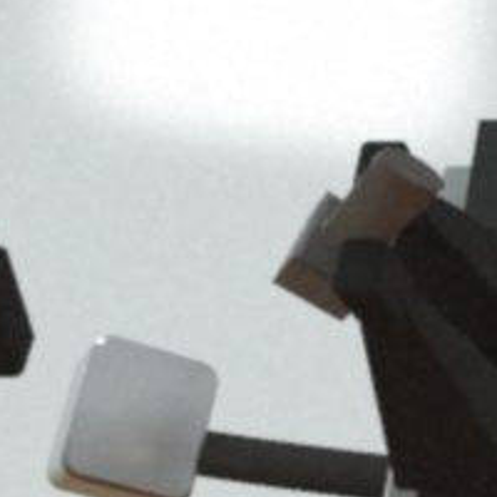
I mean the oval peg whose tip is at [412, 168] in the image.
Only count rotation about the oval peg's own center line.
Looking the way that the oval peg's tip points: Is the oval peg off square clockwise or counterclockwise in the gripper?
Counterclockwise

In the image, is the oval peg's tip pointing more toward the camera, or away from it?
Toward

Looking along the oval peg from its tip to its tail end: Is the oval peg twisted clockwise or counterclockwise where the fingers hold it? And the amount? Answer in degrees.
Clockwise, 15°

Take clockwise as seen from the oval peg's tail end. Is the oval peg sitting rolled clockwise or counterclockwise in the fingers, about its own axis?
Counterclockwise
